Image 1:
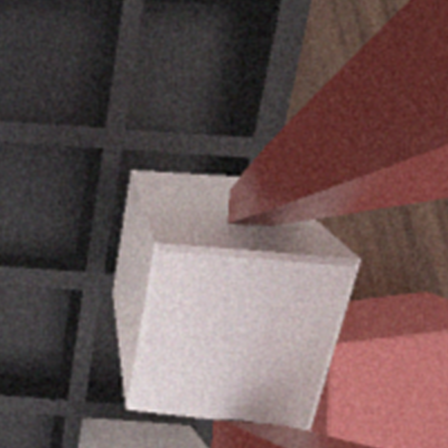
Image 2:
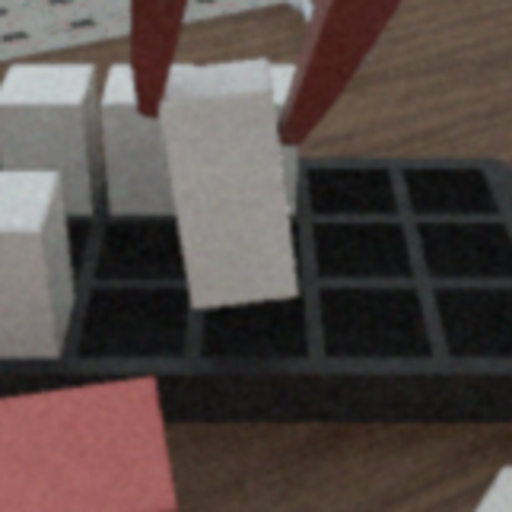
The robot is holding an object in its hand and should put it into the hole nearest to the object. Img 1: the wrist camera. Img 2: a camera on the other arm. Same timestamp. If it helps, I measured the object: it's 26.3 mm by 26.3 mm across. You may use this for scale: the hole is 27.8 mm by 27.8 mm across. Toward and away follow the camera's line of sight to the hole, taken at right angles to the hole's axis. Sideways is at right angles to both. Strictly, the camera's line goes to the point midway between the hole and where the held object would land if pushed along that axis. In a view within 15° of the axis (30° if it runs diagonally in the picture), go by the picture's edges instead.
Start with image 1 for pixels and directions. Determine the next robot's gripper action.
Swing the object's tail end 9.8° up in the image and 5.6° farther from the camera, pivoting on its tip. Move the object 3 mm up in the image. Then guide it straight in.
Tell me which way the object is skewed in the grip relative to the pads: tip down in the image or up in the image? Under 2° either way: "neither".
up
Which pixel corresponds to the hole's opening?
[174, 217]
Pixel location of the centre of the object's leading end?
[186, 237]
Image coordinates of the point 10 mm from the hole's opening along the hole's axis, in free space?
[188, 223]
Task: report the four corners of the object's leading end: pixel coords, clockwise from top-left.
[134, 174], [262, 182], [236, 298], [117, 288]
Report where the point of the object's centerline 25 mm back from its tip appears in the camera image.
[204, 275]
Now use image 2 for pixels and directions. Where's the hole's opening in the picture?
[254, 321]
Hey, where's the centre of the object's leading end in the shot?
[245, 278]
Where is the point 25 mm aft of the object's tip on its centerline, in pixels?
[232, 192]
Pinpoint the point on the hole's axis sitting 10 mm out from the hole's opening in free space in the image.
[254, 291]
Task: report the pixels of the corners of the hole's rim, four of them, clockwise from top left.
[204, 288], [303, 288], [308, 357], [200, 357]
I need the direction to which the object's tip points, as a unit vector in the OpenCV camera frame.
[0.12, 0.92, 0.36]
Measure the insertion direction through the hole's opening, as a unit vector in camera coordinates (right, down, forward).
[0.00, 0.86, 0.50]
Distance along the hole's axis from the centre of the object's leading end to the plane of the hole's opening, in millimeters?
14 mm
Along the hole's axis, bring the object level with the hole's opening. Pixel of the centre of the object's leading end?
[245, 318]
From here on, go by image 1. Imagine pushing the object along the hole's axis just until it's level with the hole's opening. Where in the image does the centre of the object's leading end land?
[167, 228]
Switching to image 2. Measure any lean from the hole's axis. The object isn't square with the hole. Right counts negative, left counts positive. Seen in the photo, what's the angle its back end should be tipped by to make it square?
-7.1°
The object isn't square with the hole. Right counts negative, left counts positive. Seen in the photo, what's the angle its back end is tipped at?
7.1°
